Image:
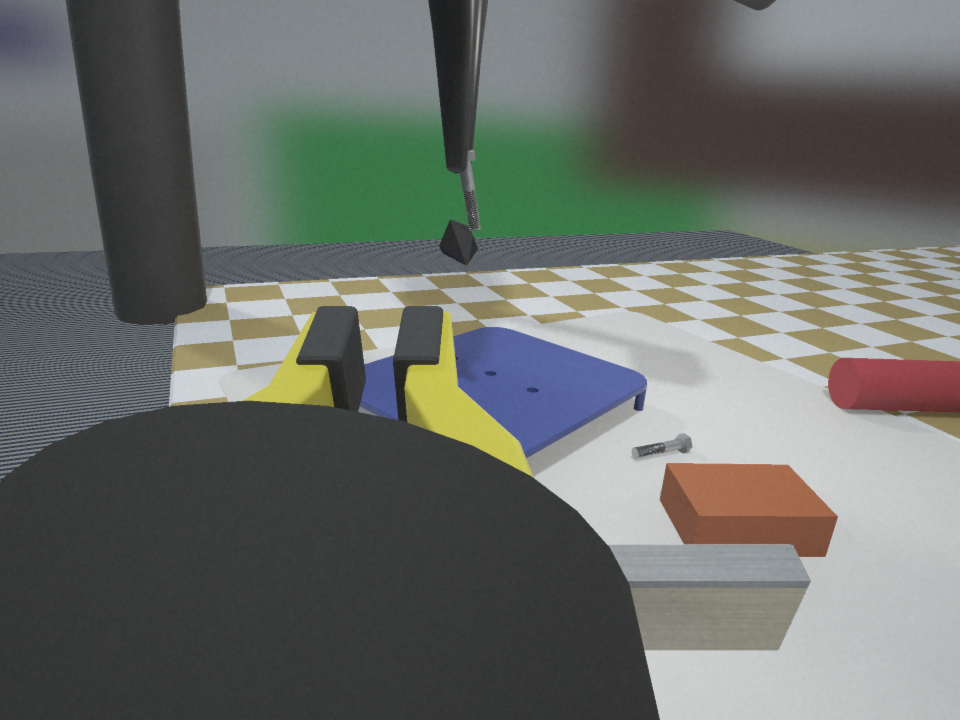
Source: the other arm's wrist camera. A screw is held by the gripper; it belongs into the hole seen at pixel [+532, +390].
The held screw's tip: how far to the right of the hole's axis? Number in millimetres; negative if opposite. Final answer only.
-29.5

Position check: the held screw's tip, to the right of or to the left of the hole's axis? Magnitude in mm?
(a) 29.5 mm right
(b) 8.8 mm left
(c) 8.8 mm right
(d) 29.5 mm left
d

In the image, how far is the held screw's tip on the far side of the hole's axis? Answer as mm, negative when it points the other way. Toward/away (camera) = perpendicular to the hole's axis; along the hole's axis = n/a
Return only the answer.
-28.9

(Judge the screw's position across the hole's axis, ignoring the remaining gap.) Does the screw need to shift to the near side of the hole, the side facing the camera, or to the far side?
far
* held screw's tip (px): [474, 229]
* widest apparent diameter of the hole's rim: 13 px
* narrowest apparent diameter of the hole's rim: 5 px
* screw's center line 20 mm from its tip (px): [466, 177]
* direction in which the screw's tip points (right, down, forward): [0.15, 0.92, 0.36]
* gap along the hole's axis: 80.1 mm
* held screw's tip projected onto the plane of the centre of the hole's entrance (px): [466, 412]
